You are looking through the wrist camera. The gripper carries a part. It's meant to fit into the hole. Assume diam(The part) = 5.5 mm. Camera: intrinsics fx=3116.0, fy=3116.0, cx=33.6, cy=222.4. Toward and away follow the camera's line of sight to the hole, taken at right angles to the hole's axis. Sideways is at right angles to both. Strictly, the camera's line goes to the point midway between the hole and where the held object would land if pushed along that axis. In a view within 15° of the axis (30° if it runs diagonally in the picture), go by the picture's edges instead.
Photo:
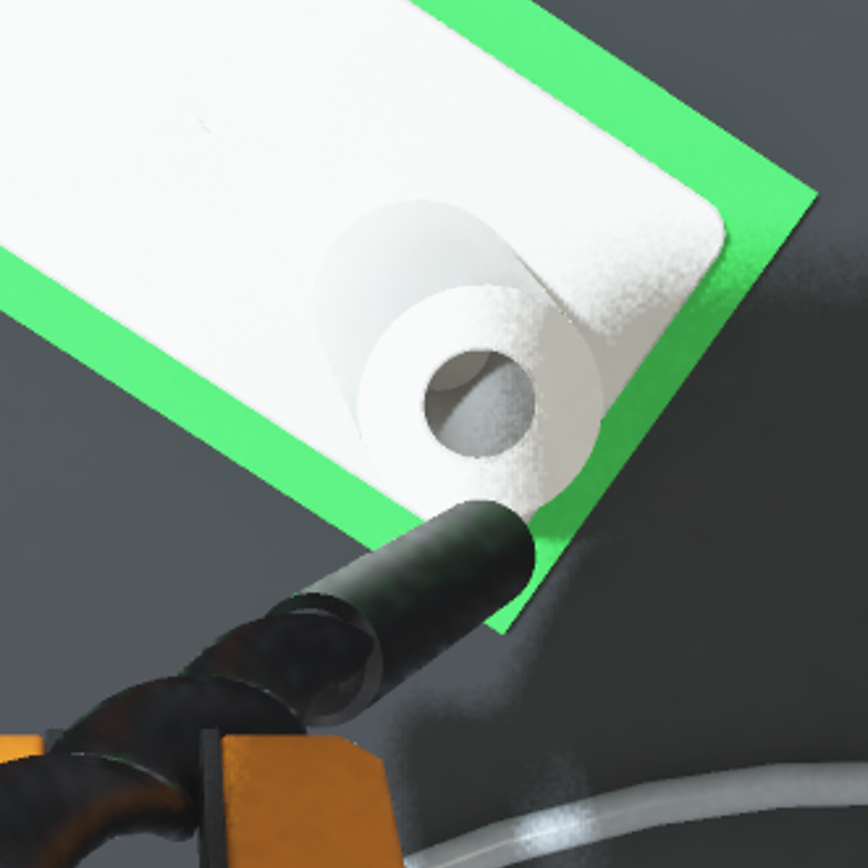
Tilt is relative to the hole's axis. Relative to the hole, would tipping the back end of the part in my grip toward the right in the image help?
Yes
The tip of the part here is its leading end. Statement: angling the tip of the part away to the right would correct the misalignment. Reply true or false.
false
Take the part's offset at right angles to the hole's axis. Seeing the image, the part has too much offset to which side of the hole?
The left
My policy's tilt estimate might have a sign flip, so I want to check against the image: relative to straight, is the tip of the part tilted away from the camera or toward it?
The tip is tilted away from the camera.
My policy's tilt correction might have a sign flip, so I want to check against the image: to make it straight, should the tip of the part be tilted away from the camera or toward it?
The tip should be tilted toward the camera.
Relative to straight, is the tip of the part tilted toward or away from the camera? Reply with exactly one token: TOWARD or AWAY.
AWAY
